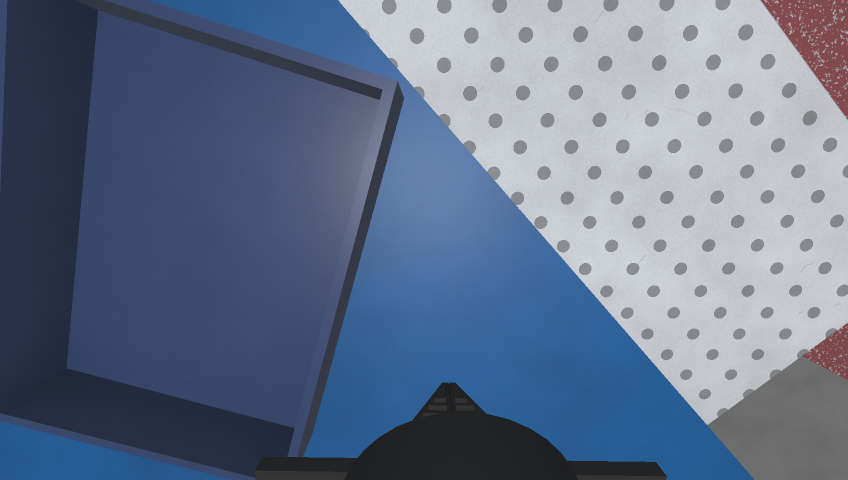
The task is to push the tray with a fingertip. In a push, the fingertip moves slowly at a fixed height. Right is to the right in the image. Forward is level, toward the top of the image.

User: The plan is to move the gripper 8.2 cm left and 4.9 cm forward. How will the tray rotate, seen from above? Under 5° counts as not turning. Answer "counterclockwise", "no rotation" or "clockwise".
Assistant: no rotation

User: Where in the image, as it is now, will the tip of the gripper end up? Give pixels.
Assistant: [250, 285]

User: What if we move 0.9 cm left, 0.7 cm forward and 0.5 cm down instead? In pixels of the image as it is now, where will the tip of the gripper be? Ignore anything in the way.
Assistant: [427, 371]

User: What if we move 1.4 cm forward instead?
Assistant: [449, 363]
